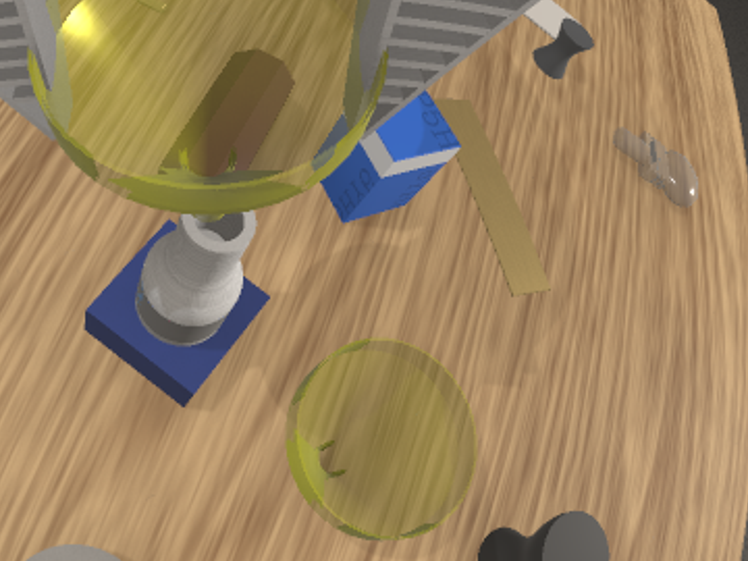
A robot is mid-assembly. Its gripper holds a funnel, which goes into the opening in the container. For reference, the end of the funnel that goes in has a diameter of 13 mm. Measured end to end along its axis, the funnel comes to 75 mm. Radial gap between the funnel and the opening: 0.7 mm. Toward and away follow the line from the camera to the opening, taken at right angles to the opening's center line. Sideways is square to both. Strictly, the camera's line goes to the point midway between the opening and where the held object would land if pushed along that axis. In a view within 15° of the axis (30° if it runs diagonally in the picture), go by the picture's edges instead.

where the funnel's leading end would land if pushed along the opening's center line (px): (203, 215)
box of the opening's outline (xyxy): [193, 196, 244, 241]
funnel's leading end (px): (207, 204)

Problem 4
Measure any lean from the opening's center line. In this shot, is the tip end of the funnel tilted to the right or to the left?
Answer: It's tilted to the right.

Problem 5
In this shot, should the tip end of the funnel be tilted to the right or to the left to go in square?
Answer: It should be tilted to the left.
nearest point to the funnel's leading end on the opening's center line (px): (224, 207)
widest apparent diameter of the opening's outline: 52 px
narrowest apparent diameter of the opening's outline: 44 px
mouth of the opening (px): (219, 218)
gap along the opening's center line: 6.4 mm

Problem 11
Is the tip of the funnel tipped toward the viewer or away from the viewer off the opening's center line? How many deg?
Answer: away, 10.6 degrees

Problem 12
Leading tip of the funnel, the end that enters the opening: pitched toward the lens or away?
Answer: Away
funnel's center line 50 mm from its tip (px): (207, 107)
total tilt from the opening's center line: 13.5 degrees
